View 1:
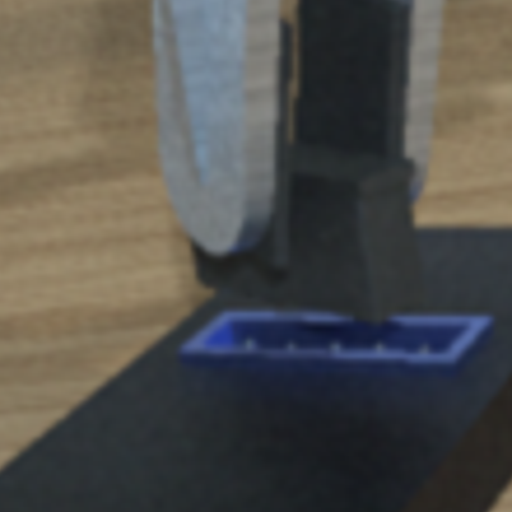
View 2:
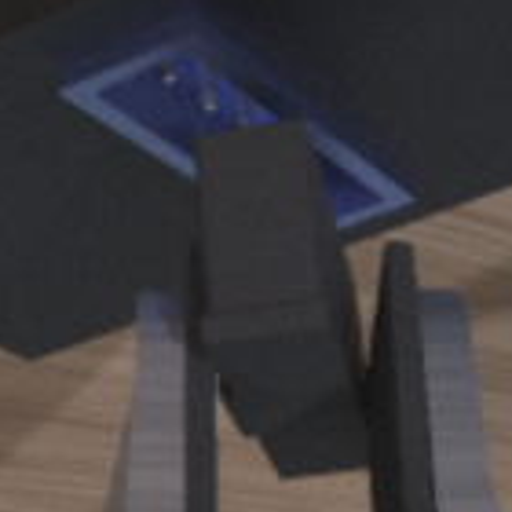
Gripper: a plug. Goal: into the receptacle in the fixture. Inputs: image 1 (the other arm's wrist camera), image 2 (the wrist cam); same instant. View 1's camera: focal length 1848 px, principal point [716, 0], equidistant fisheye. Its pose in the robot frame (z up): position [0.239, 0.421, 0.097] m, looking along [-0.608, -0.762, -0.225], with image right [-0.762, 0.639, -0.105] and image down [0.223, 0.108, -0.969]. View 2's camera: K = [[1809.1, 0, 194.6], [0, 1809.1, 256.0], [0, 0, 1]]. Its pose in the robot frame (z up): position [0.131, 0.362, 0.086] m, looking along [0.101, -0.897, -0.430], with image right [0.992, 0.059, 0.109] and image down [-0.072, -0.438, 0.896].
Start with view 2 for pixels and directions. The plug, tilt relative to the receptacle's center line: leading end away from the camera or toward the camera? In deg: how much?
Toward, 1°
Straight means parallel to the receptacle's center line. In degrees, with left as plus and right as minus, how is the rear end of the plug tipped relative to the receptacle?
+2°
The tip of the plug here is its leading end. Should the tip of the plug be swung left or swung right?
It should be swung left.
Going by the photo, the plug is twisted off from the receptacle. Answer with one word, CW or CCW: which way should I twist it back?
CCW
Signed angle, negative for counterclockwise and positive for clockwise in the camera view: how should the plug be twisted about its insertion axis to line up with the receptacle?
-21°
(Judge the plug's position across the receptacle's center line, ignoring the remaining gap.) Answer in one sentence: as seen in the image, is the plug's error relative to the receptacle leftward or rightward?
Its error is rightward.
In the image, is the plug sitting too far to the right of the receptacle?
Yes
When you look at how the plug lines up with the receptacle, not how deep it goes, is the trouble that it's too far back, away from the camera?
Yes
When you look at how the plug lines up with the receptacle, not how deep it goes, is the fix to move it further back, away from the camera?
No
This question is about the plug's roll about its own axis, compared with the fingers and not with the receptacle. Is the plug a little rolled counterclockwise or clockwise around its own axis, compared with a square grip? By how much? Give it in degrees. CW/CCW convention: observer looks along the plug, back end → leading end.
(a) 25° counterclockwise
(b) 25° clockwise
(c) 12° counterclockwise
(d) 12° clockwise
c
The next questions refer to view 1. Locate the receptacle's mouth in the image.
[332, 335]
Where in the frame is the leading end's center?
[307, 294]
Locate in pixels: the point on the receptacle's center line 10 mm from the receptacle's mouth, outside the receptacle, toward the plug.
[318, 258]
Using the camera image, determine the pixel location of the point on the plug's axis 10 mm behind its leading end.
[294, 215]
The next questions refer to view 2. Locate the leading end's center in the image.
[280, 215]
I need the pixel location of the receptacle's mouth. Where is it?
[250, 150]
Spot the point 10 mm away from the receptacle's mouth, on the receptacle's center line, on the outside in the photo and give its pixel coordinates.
[265, 258]
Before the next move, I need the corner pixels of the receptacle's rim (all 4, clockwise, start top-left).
[91, 93], [186, 51], [387, 200], [303, 231]
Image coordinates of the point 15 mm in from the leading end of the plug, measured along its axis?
[299, 386]
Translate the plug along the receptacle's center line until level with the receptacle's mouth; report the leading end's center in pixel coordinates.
[272, 154]
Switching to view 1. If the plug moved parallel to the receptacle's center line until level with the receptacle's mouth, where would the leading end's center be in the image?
[315, 338]
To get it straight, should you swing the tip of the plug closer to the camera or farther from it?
farther
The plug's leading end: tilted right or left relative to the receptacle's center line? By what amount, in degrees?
Left, 1°
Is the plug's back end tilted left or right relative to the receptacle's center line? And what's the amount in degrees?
Right, 1°
